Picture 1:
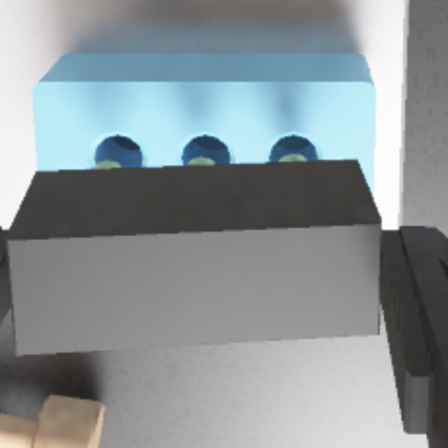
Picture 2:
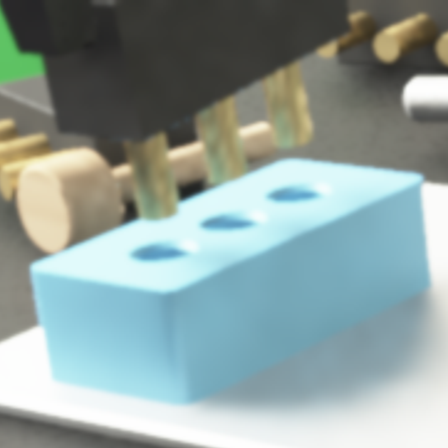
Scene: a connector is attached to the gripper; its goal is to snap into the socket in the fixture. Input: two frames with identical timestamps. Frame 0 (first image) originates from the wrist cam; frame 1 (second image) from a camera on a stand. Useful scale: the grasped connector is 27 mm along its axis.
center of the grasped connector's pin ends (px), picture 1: [201, 174]
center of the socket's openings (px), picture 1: [205, 160]
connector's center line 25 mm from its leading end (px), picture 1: [199, 276]
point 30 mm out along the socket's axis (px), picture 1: [177, 276]
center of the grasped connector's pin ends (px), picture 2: [228, 177]
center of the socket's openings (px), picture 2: [232, 221]
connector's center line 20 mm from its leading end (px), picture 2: [195, 10]
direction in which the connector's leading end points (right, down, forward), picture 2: [0.15, 0.87, 0.47]
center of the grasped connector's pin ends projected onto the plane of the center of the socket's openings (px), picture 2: [234, 221]
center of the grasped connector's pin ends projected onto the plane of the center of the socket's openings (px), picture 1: [205, 157]
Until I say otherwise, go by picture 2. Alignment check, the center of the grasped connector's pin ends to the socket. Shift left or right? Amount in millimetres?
0 mm
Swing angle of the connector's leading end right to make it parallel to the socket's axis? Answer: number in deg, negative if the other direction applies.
-4
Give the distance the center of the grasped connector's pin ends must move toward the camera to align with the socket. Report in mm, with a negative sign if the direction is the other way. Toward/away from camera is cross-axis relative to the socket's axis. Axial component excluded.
0
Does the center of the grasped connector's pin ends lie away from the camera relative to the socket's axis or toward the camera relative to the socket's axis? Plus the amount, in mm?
0 mm
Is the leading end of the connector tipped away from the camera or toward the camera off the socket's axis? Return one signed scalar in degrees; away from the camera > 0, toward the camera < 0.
4
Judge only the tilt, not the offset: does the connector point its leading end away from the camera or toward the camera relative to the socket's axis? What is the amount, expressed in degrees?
away, 4 degrees
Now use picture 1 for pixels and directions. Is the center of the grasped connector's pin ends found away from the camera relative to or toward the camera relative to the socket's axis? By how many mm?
0 mm
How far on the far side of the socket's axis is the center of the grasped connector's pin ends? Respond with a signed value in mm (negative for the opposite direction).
0
